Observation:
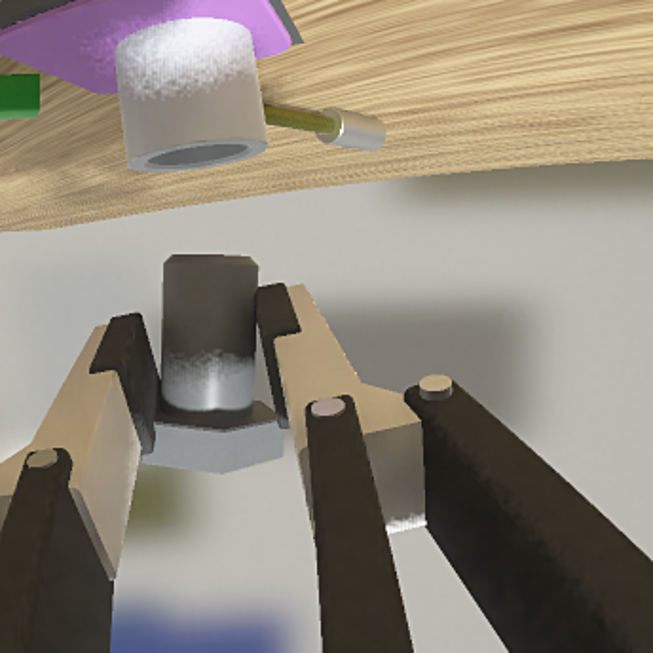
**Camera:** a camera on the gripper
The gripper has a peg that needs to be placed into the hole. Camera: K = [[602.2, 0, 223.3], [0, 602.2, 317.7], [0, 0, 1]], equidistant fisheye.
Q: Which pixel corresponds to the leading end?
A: (211, 255)

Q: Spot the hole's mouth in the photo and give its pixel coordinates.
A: (198, 157)

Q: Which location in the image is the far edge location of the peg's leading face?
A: (211, 256)

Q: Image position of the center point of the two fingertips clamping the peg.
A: (206, 342)

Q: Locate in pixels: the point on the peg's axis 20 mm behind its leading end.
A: (208, 343)

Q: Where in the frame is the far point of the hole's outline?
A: (199, 165)

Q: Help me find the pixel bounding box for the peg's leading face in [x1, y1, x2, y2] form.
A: [172, 253, 249, 257]

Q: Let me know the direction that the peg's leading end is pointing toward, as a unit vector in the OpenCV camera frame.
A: [0.03, -1.00, -0.07]

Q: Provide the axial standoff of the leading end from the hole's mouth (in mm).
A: 24.4

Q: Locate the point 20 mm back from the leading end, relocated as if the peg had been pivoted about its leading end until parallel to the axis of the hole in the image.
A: (223, 342)

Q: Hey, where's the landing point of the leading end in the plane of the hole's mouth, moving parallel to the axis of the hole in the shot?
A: (196, 150)

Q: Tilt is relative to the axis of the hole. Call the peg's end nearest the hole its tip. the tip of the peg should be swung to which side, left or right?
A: left

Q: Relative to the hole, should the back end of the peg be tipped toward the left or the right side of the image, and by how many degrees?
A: Toward the right side, 10 degrees

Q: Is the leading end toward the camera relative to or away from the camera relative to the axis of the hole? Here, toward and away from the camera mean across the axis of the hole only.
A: Toward
